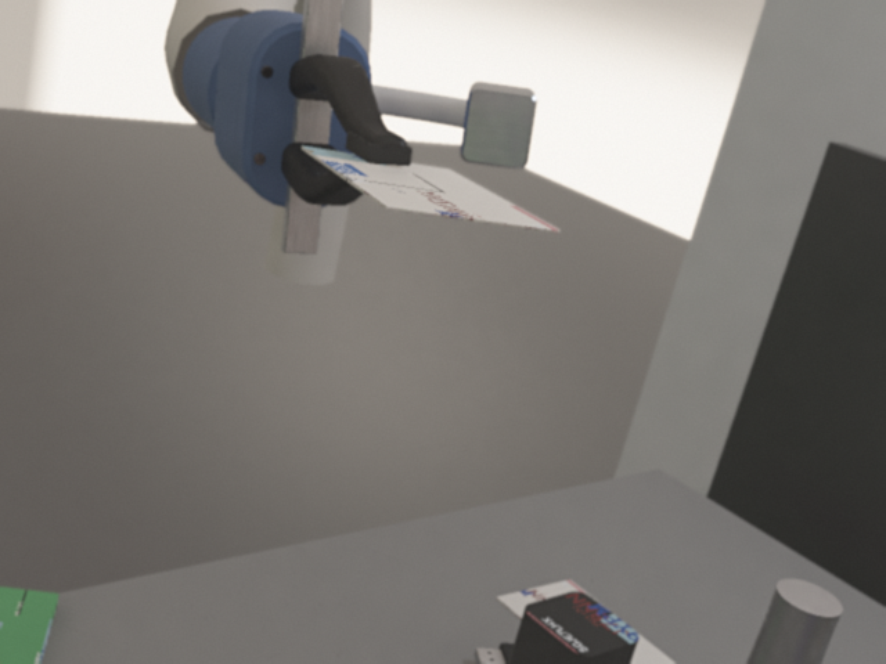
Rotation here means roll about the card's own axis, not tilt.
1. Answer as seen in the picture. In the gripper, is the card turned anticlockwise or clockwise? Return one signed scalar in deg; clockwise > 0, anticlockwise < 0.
5
